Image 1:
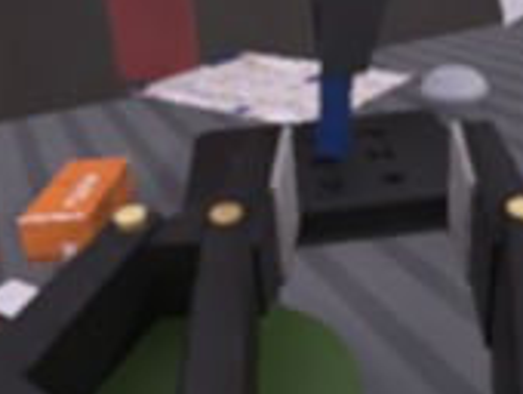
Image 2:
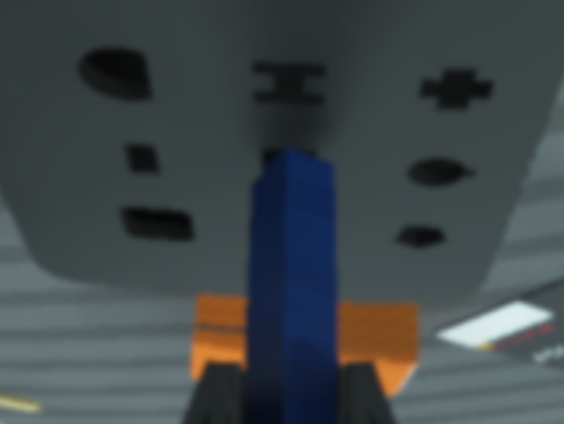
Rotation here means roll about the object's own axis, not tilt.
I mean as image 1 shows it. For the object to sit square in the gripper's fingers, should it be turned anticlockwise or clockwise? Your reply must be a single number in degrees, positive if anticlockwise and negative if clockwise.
30

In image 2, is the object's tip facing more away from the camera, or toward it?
Away

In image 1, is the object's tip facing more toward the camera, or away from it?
Away
